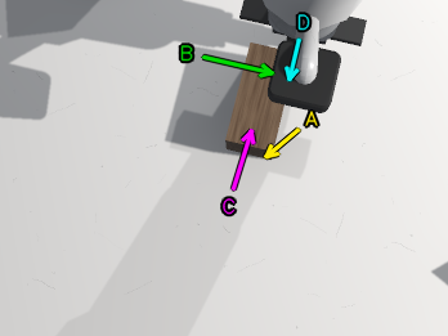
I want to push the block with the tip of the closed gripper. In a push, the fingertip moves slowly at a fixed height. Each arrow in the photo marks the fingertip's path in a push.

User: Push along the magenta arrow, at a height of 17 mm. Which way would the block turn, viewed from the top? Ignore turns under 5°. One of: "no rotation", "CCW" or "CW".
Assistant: no rotation
